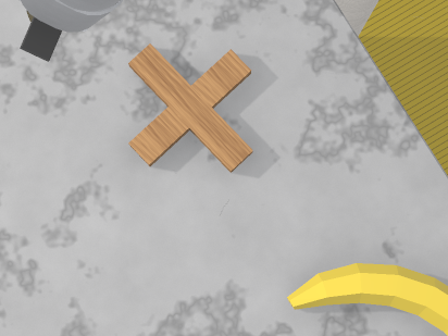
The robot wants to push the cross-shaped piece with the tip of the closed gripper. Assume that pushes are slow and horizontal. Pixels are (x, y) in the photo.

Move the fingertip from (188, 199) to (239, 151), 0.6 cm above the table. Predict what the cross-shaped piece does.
It slides, and turns counterclockwise by about 15° (seen from above).
